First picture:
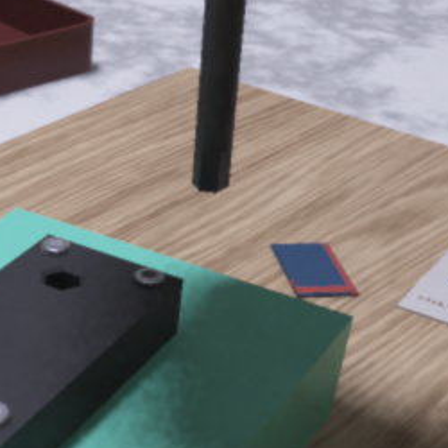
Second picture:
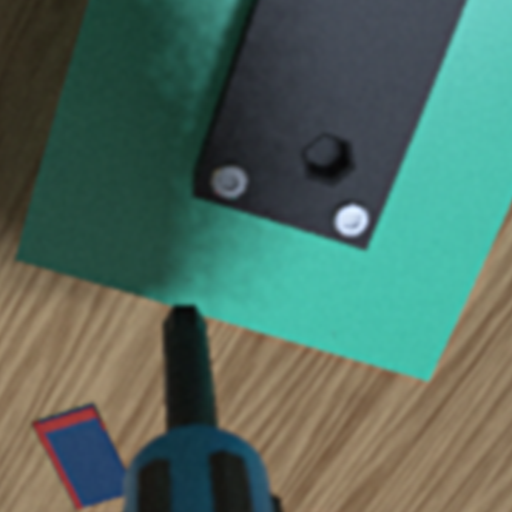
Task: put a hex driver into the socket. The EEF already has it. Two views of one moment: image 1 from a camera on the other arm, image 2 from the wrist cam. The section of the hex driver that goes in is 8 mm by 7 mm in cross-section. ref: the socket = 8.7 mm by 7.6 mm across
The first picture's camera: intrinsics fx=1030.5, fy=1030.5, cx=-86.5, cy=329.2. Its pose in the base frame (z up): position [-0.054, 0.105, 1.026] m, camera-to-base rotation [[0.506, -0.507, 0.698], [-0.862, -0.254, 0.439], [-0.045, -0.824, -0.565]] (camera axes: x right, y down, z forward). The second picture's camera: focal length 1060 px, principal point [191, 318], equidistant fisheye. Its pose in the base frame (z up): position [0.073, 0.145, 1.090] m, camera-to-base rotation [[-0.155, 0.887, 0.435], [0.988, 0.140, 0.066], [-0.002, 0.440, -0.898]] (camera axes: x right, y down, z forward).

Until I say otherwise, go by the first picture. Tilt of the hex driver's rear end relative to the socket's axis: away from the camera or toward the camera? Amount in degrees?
Toward, 1°

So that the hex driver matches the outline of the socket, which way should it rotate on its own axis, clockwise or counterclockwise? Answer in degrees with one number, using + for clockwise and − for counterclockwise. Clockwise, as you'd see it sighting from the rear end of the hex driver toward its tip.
+18

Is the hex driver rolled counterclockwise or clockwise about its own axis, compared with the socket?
Counterclockwise

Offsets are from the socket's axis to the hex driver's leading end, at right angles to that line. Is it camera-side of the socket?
No.

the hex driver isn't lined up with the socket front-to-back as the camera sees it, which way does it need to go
forward, toward the camera

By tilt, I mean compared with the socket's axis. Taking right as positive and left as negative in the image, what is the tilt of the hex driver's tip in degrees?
2°
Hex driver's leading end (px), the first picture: [210, 186]
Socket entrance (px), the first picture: [62, 277]
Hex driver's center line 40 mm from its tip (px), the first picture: [224, 7]
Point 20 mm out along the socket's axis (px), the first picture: [66, 195]
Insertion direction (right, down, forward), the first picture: [0.05, 0.82, 0.57]
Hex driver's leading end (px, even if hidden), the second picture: [184, 321]
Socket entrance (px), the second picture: [328, 160]
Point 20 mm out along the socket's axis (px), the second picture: [342, 196]
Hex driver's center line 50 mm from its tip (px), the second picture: [195, 476]
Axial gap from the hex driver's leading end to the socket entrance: 13 mm
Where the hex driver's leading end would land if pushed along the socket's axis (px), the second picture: [184, 290]
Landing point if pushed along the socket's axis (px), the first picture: [203, 238]
